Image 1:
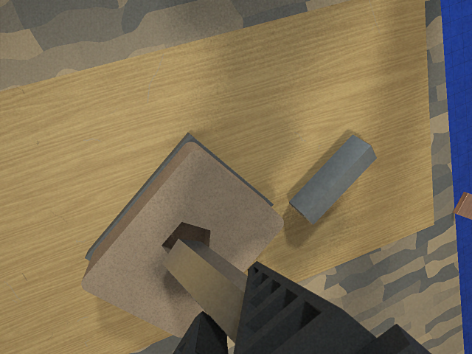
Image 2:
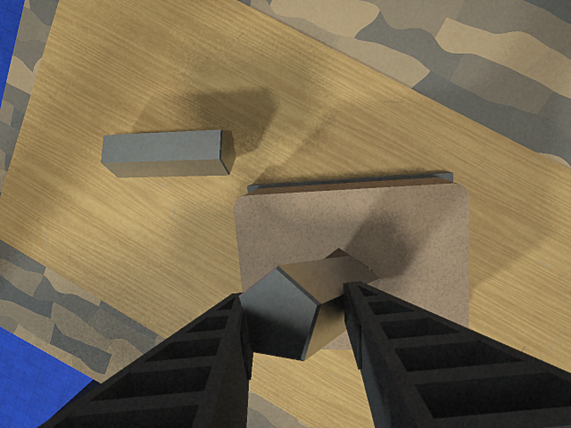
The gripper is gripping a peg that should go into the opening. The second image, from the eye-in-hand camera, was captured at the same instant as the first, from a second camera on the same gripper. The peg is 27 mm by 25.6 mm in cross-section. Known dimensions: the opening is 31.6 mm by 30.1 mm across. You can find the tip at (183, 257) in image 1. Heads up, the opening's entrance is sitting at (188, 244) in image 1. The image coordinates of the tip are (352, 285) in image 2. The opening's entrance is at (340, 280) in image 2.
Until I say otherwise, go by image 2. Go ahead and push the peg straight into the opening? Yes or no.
No. Swing the peg's back end 17° to the right and 14° further from the camera, pivoting on its tip. Shift the peg 5.6 mm to the left. Then guide it straight in.
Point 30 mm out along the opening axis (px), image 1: (193, 272)
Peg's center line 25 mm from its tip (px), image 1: (204, 276)
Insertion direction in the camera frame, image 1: [-0.25, -0.26, 0.93]
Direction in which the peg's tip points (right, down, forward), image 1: [-0.59, -0.19, 0.79]
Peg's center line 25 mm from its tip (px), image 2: (334, 292)
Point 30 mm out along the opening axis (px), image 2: (338, 307)
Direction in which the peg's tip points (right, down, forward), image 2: [0.46, 0.07, 0.89]
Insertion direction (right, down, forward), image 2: [0.18, -0.18, 0.97]
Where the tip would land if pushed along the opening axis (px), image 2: (352, 280)
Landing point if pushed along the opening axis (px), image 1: (182, 251)
